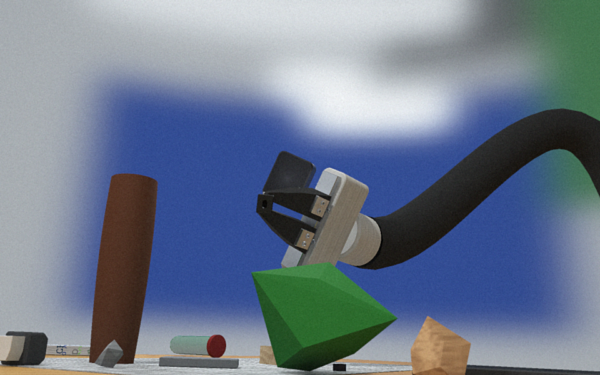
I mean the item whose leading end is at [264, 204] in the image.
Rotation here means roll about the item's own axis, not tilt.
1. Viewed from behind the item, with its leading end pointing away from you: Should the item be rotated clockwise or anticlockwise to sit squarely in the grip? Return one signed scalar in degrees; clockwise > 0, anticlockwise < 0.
-18
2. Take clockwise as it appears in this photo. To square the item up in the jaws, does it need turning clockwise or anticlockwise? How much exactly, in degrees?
clockwise, 18 degrees
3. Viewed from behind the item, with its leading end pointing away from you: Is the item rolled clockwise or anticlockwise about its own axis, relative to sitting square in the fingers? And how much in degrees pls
clockwise, 18 degrees
